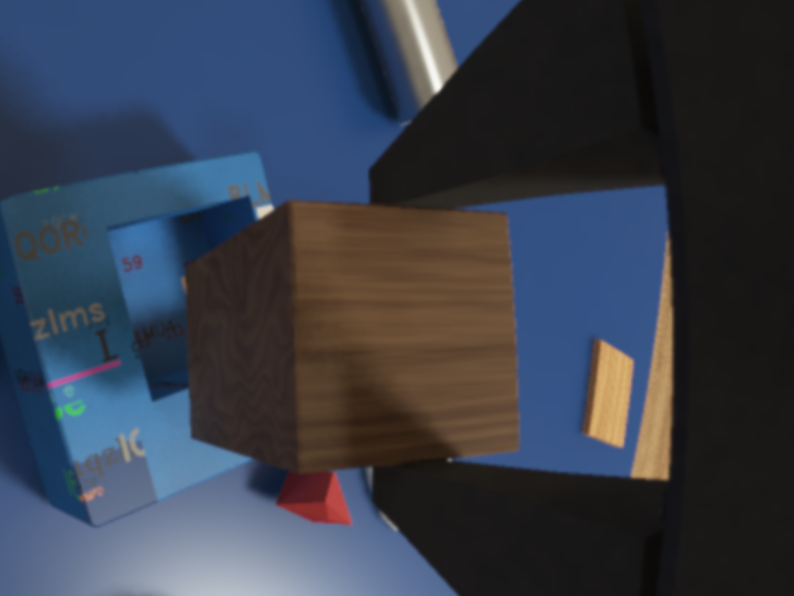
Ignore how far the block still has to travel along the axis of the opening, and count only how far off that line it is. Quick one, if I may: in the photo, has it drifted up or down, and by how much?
Down, 17.1 mm

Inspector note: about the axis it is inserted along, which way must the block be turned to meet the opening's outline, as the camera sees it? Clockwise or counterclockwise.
counterclockwise

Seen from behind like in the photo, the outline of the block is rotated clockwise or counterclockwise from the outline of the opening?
clockwise

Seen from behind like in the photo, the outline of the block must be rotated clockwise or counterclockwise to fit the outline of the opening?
counterclockwise

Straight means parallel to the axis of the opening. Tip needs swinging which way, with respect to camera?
Toward the camera.

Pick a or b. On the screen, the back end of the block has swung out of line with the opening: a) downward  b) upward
b

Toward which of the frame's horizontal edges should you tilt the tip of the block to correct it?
Toward the top edge

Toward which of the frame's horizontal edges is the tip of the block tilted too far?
Toward the bottom edge

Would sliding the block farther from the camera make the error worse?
Yes

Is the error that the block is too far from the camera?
Yes
